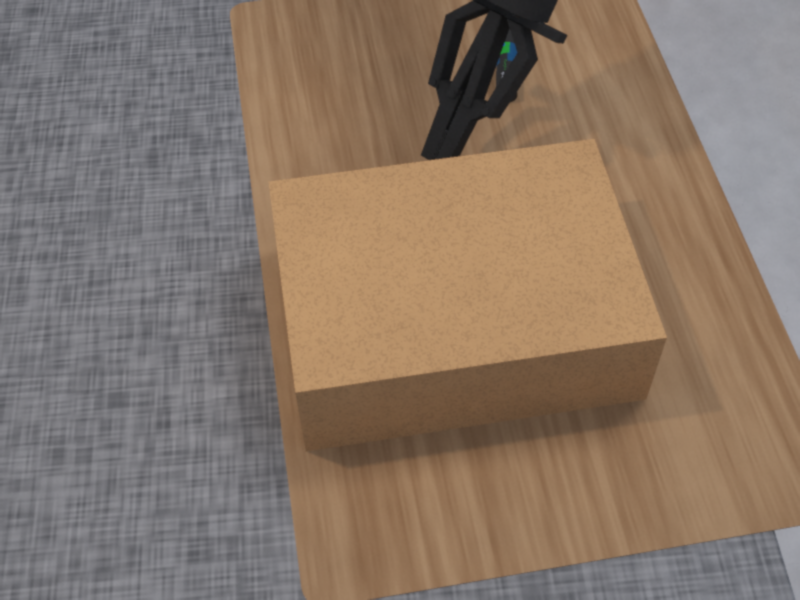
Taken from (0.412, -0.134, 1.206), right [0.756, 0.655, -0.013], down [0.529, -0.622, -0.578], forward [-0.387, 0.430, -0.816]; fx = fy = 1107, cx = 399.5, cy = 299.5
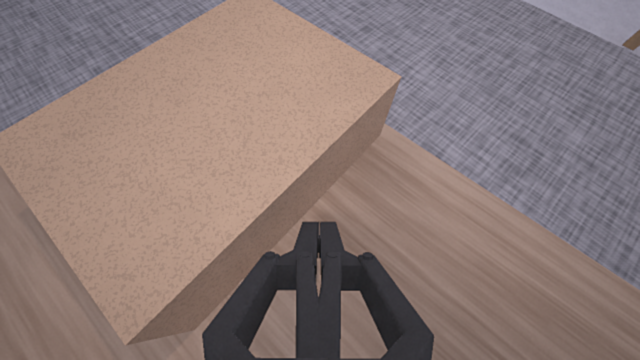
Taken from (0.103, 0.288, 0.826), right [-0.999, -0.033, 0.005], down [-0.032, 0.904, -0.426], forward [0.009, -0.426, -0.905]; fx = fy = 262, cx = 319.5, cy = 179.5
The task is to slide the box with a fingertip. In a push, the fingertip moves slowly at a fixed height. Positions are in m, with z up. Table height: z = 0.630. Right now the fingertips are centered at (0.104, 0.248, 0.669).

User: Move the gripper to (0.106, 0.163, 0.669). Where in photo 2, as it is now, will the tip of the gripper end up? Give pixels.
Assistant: (319, 117)

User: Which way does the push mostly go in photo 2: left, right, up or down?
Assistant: up

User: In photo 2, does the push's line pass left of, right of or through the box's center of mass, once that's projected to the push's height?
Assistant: Right of it

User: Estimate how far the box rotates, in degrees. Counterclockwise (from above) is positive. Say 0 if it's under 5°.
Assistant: 21

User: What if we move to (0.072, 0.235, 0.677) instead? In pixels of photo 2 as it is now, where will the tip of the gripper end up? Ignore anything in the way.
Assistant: (372, 207)
